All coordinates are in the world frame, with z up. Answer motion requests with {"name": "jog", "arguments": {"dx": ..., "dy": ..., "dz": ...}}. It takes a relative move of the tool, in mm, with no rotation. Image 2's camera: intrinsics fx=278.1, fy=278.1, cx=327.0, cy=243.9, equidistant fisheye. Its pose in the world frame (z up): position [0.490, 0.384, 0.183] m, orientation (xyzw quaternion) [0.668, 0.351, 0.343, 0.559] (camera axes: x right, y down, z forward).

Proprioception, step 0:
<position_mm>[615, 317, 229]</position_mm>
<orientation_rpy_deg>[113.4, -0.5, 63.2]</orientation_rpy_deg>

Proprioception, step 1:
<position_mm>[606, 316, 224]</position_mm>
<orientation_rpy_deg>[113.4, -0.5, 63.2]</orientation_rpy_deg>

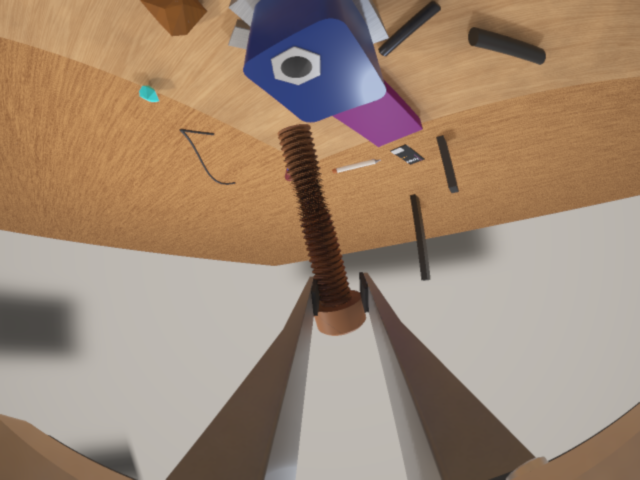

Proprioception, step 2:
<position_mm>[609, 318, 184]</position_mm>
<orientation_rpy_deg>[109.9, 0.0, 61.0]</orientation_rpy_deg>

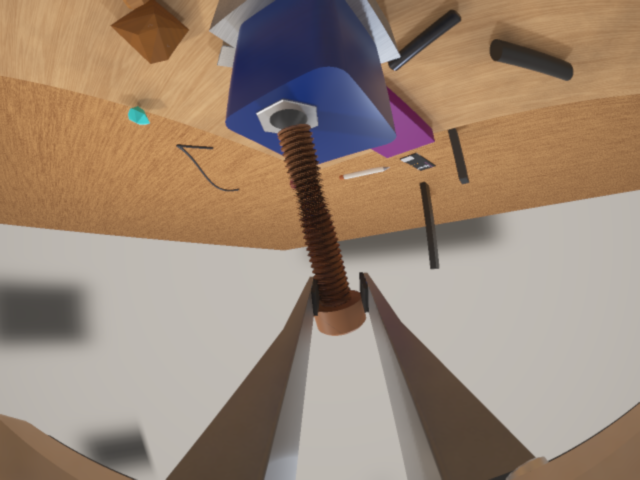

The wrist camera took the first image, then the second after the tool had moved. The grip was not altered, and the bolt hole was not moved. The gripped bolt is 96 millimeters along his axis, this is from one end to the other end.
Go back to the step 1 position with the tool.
{"name": "jog", "arguments": {"dx": -3, "dy": -2, "dz": 40}}
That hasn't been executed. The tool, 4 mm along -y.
{"name": "jog", "arguments": {"dx": 0, "dy": -4, "dz": 0}}
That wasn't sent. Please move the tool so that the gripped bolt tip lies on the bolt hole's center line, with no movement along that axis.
{"name": "jog", "arguments": {"dx": -3, "dy": 0, "dz": 0}}
